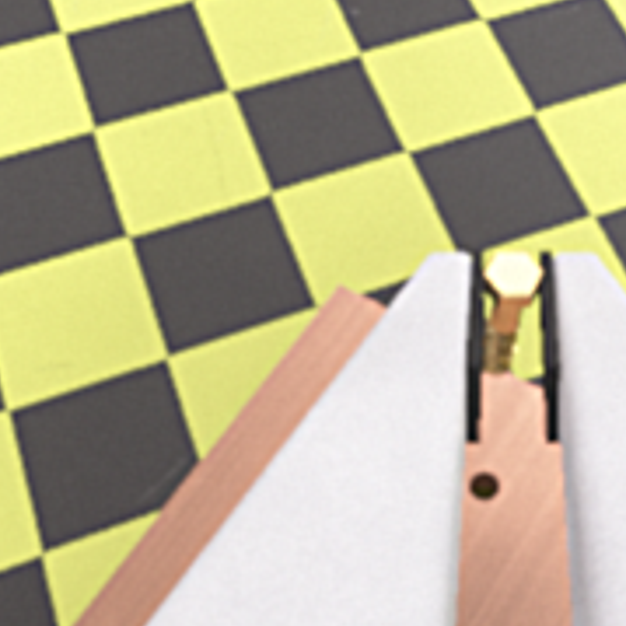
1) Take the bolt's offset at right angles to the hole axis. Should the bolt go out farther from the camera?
No
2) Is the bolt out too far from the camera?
Yes
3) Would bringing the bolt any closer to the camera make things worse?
No
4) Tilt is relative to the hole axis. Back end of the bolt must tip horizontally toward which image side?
Left
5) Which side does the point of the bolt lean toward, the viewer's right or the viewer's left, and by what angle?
The viewer's left, 4°
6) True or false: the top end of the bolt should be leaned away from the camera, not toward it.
False
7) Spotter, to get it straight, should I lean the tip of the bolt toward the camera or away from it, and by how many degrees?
Away from the camera, 3°
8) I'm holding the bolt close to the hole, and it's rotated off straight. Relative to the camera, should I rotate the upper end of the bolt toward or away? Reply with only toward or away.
toward
